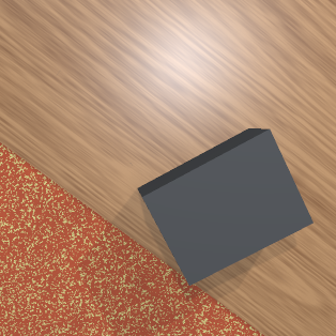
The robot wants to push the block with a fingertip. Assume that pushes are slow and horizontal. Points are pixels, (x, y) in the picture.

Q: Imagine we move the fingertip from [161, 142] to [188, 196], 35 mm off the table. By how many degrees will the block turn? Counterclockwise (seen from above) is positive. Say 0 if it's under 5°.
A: 12
